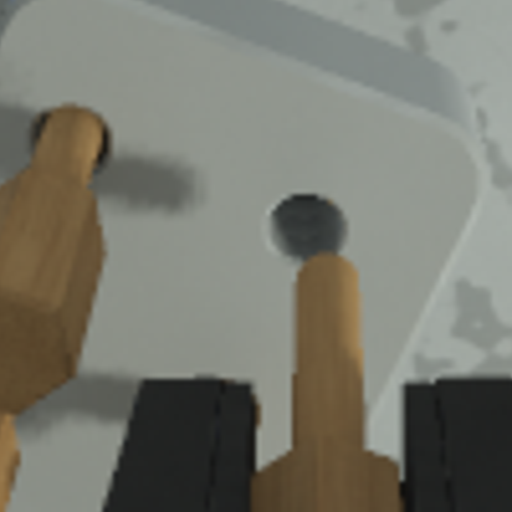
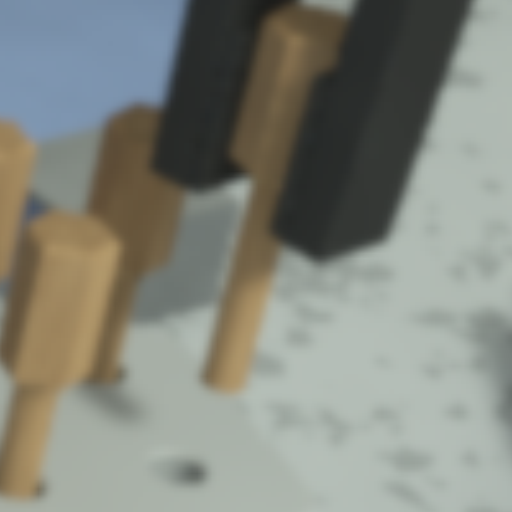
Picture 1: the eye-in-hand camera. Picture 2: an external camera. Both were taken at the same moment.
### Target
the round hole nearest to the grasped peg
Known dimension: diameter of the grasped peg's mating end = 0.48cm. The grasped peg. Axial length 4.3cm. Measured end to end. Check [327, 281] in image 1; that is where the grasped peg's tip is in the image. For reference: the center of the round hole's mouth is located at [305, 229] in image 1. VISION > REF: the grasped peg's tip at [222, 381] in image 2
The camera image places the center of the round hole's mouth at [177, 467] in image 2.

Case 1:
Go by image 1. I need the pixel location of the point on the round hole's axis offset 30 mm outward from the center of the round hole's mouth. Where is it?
[301, 452]
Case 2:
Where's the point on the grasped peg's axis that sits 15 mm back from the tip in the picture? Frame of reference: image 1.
[328, 394]
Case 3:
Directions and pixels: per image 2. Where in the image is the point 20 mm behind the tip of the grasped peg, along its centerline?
[265, 218]
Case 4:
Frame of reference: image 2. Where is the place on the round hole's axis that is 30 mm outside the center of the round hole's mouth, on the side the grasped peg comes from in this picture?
[238, 225]
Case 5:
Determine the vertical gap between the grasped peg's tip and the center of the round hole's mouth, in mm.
11.2
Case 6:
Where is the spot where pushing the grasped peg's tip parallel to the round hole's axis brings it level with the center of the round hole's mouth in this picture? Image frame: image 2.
[200, 470]
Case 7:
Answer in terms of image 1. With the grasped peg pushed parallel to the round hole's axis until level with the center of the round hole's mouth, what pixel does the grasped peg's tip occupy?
[326, 211]
